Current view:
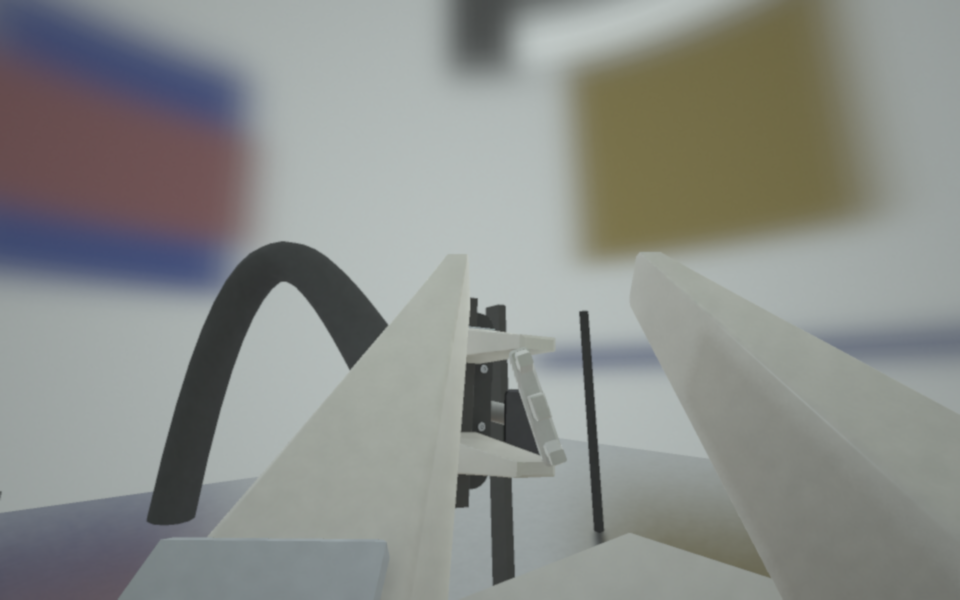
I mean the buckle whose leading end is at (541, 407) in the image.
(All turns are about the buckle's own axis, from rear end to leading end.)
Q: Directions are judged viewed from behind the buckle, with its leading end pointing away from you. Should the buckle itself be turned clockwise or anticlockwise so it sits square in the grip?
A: Anticlockwise
